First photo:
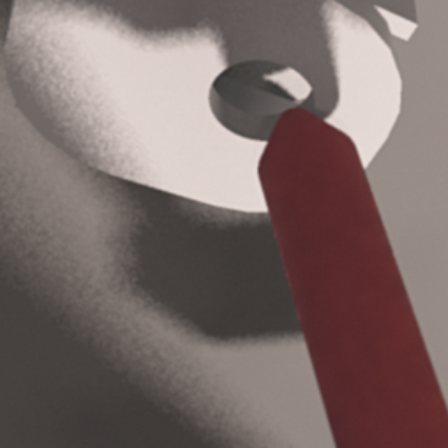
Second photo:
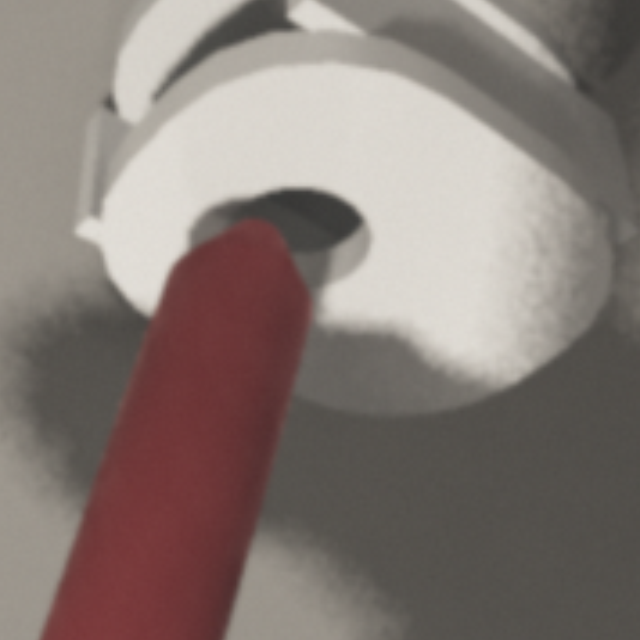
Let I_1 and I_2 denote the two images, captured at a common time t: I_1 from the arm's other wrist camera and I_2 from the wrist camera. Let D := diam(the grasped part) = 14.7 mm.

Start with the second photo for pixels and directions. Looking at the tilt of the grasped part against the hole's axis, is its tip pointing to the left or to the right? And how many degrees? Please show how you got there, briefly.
Tip at (257, 237)
30 mm back along its center line: (187, 465)
If it were straight, that would be at (254, 476)
The difference has a component of 67.7 px to the left
At about 11.27 px/mm, that's 67.7 / 11.27 = 6.0 mm
Its rear end leans asin(6.0 / 30) = 12° that way, so its tip points to the right
Answer: Right, 12°
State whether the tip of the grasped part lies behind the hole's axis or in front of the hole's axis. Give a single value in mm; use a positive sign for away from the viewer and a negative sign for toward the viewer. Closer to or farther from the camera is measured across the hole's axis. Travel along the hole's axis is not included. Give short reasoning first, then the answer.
The second photo: tip at (257, 237), hole at (297, 239)
The first photo: tip at (294, 120), hole at (262, 102)
Let g be the gap along the axis, d the offset away from the second photo's camera, and s the offset to the right in the second photo
s ≈ -4.1 mm
In the second photo it looks -0.3 mm out along the axis: 0.71 g + 0.71 d + 0.01 s = -0.3
In the first photo it looks 2.2 mm out along the axis: 0.69 g - 0.69 d + 0.2 s = 2.2
Solving: g = 2.0 mm, d = -2.4 mm
Answer: -2.4
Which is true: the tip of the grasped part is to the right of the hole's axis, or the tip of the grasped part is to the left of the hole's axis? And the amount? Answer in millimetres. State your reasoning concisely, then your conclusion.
Tip at (257, 237), hole at (297, 239)
Gap along the axis ≈ 2.0 mm
Pushed straight in, it lands at (257, 223)
Its miss has a component of 40.0 px to the left
Scale that way ≈ 9.8 px/mm
Offset = 40.0 / 9.8 = 4.1 mm
Answer: Left, 4.1 mm
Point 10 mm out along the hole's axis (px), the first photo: (263, 155)
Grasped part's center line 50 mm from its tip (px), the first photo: (385, 408)
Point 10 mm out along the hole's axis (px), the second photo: (299, 310)
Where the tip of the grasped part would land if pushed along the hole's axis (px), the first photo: (294, 110)
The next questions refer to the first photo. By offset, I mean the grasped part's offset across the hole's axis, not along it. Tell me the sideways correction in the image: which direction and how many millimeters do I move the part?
Left, 4.6 mm
